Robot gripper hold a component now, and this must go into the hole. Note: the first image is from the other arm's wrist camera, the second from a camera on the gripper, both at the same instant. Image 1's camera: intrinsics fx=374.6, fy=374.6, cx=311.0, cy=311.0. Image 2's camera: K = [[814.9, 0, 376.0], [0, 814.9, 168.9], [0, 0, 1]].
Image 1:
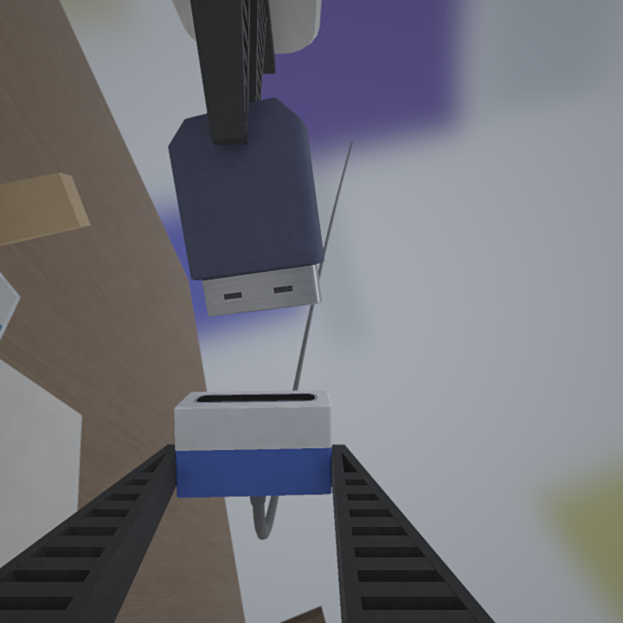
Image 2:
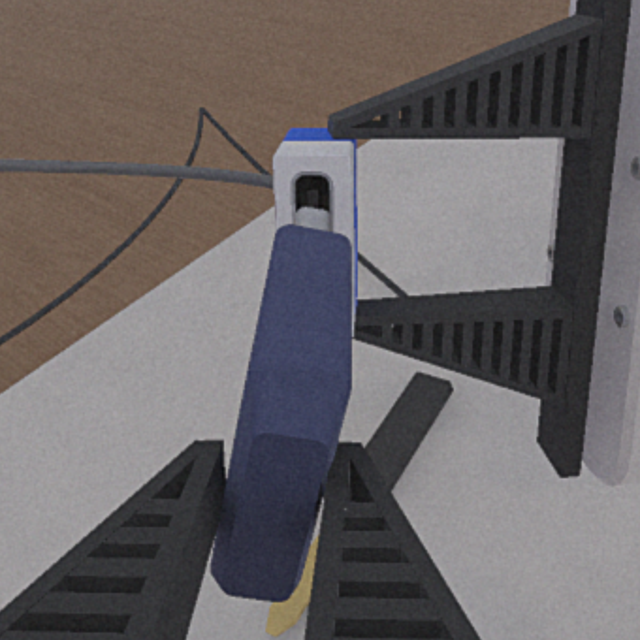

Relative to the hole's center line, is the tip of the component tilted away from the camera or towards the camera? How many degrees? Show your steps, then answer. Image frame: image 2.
If it were straight, the component would be seen about 25° from end-on
It's seen about 32° from end-on
Its tail end leans 32 - 25 = 7° away from the camera, so its tip points towards the camera
Answer: 7 deg towards

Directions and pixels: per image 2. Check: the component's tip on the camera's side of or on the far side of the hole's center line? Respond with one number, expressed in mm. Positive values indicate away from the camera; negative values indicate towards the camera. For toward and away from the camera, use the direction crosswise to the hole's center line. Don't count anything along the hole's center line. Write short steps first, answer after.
Image 2: tip at [298, 289], hole at [313, 251]
Image 1: tip at [264, 309], hole at [256, 398]
Let g be the gap along the axis, d the offset away from image 2's camera, and s the offset to the right in image 2
s ≈ -0.8 mm
In image 2 it looks 7.1 mm out along the axis: 0.38 g + 0.93 d + 0.01 s = 7.1
In image 1 it looks 23.9 mm out along the axis: 0.96 g + 0.11 d - 0.25 s = 23.9
Solving: g = 25.0 mm, d = -2.6 mm
Answer: -2.6

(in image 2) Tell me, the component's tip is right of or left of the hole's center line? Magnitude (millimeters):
0.8 mm left

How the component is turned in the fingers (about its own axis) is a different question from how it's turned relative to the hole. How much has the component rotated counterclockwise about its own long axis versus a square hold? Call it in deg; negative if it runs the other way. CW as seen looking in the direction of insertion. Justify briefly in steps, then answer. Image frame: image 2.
Across its tip, its midline runs from [279, 286] to [317, 292]
Square in the fingers, that would run from [279, 289] to [317, 289]
So it's rolled about 13° clockwise
Answer: -13

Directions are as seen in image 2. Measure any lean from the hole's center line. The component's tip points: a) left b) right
a

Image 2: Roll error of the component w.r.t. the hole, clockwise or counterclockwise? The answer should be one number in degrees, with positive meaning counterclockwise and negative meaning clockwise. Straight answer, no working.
-13

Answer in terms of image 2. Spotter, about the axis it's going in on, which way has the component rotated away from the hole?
Clockwise
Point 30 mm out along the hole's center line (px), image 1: [254, 290]
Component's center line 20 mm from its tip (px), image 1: [253, 236]
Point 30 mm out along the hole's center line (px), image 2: [295, 315]
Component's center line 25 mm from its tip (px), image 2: [288, 379]
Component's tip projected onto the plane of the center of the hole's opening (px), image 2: [313, 239]
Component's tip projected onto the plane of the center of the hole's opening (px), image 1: [265, 397]
